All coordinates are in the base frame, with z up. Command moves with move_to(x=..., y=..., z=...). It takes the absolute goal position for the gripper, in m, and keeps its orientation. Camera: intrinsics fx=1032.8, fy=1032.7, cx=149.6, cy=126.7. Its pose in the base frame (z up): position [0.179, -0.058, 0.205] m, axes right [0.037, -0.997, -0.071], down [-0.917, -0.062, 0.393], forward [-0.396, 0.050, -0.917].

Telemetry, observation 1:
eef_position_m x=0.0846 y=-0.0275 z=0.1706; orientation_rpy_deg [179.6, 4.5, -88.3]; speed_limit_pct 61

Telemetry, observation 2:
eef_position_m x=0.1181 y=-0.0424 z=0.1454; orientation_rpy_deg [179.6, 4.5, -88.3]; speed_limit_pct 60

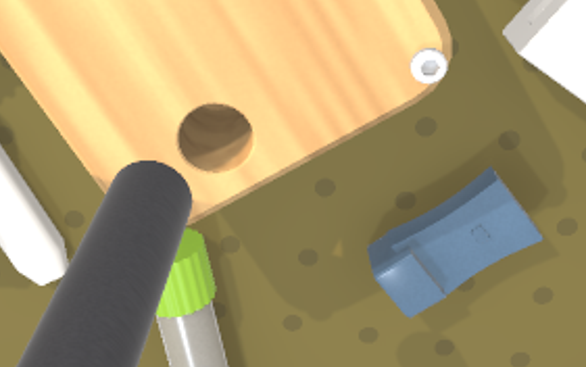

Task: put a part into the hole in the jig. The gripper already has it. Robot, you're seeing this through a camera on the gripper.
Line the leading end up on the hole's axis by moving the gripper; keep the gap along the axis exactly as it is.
move_to(x=0.1135, y=-0.0508, z=0.1454)
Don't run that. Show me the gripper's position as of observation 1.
x=0.0846 y=-0.0275 z=0.1706
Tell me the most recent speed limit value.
60%
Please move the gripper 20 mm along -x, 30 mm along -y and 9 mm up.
move_to(x=0.0981, y=-0.0724, z=0.1544)
